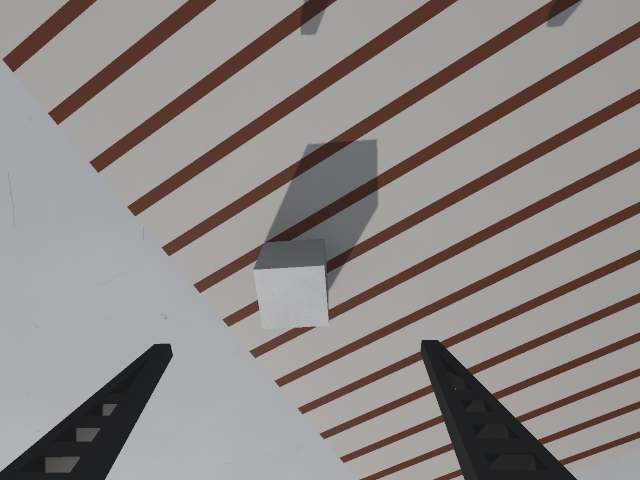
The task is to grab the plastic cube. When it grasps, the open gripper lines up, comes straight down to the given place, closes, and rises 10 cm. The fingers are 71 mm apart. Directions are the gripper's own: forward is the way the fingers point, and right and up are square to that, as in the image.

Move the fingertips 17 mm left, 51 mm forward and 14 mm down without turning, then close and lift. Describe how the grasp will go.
A finger catches its edge, and pushes it aside.

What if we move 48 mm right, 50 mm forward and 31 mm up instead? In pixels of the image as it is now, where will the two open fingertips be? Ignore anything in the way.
(334, 193) and (524, 189)

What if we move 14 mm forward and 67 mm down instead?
(216, 464) and (398, 463)
